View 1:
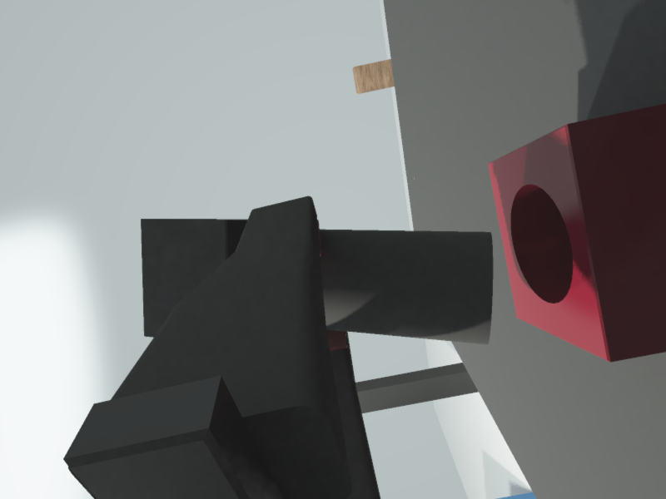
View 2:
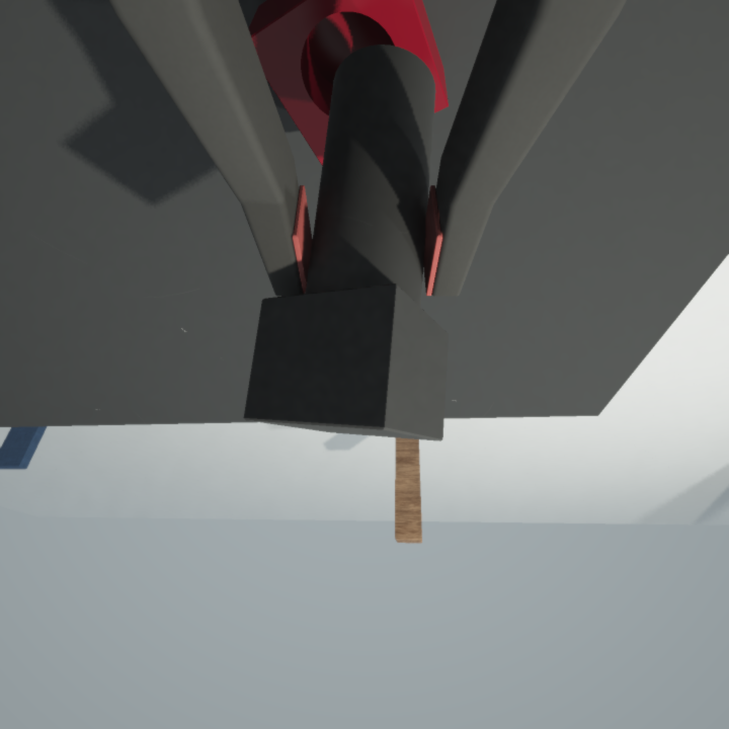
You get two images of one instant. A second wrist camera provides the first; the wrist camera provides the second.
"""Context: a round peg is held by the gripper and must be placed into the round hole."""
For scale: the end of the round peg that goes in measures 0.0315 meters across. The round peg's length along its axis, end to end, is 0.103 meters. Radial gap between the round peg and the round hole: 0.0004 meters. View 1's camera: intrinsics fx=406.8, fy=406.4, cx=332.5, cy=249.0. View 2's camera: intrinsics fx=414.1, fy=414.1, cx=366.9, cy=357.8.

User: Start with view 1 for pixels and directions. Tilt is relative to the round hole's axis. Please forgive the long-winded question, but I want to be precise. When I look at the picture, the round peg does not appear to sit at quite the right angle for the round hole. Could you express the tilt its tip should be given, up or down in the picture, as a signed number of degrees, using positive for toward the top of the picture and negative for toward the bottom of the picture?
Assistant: +14.3°

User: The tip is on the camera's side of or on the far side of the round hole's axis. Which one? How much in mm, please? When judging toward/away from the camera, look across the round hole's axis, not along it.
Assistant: far side, 6.5 mm

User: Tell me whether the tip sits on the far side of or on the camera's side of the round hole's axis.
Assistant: far side

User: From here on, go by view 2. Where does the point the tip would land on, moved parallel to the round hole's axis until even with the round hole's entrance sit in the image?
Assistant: (384,73)

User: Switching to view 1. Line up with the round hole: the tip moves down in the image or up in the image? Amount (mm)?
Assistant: up, 9.2 mm

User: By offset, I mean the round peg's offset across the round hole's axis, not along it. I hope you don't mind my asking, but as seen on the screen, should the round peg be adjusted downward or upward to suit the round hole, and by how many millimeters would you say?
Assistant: Upward, 9.2 mm

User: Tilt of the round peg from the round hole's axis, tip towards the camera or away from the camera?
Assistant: towards

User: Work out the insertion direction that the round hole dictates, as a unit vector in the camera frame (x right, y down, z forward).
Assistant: [0.98, -0.20, -0.03]

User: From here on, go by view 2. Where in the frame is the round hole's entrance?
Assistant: (350,72)

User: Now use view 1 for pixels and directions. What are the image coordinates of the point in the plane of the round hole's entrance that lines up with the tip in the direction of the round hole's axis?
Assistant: (535,278)

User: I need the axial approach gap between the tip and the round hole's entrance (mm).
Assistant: 13.2 mm

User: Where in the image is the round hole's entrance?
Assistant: (537,243)

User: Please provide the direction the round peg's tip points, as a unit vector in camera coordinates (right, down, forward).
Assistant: [0.95, 0.03, -0.30]

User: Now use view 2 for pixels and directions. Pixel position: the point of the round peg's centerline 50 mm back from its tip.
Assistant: (369,241)

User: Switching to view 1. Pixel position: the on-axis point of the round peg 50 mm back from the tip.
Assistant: (320,278)

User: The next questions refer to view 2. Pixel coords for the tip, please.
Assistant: (384,93)

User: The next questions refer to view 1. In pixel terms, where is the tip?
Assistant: (488,287)

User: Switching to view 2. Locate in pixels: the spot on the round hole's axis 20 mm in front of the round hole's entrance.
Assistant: (346,104)

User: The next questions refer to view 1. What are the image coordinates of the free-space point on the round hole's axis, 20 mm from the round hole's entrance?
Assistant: (463,258)
